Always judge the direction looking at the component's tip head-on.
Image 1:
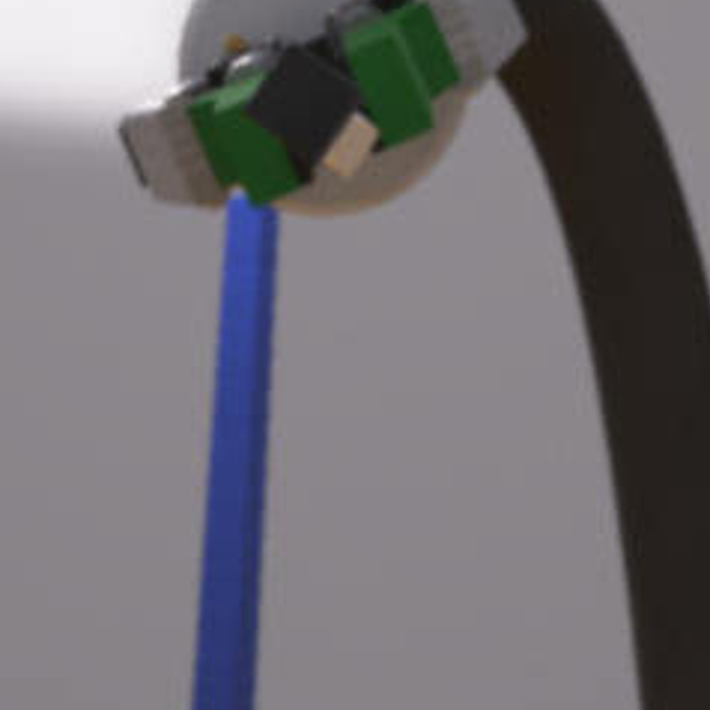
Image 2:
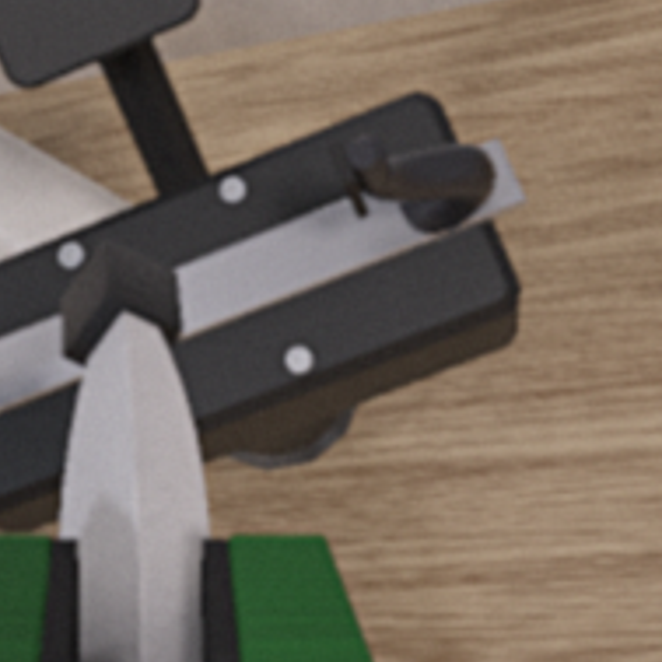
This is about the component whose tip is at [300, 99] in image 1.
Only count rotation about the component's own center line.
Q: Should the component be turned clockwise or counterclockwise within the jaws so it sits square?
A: clockwise
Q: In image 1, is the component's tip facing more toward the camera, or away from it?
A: toward
